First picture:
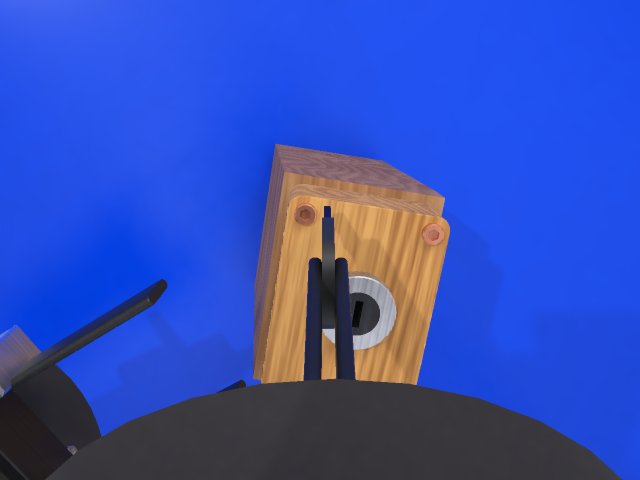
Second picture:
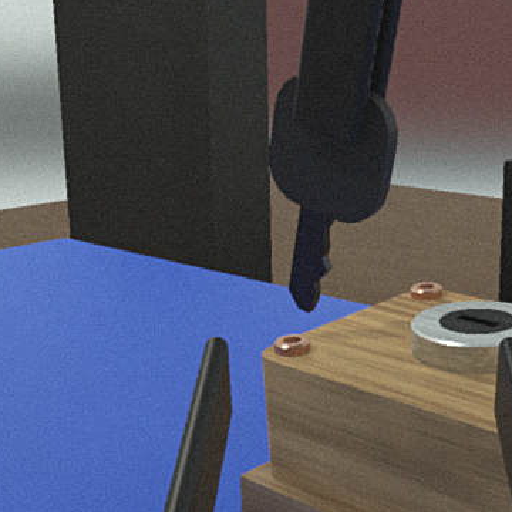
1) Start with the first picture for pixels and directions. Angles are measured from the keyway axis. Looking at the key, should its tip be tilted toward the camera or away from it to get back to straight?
away

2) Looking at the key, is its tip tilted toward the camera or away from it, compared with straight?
toward

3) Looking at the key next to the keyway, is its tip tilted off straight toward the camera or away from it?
Its tip is tilted off toward the camera.

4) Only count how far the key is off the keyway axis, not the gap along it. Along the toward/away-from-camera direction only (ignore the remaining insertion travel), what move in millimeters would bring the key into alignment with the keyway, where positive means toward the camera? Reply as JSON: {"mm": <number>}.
{"mm": -33}

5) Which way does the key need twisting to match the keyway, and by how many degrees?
Clockwise, 10°

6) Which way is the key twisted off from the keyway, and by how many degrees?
Counterclockwise, 10°

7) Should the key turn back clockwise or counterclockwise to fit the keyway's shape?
clockwise

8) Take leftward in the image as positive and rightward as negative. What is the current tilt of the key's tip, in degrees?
-5°

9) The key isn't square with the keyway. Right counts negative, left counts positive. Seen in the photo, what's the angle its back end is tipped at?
5°

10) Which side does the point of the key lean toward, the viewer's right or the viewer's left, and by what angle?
The viewer's right, 5°

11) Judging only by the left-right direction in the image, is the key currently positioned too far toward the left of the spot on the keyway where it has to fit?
Yes
